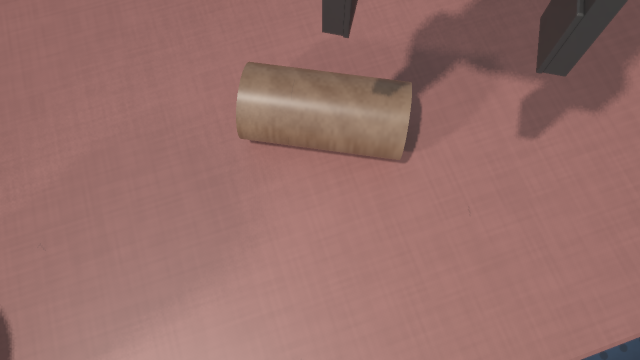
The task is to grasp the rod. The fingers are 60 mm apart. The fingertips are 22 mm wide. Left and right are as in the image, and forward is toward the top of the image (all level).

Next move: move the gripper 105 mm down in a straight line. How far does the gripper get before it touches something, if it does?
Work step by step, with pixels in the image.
Path of the gripper's tip: (444, 28) to (398, 157)
Height above the table: 115 mm to 10 mm
After 76 mm, a finger hits the rod at (346, 100).
Answer: About 76 mm
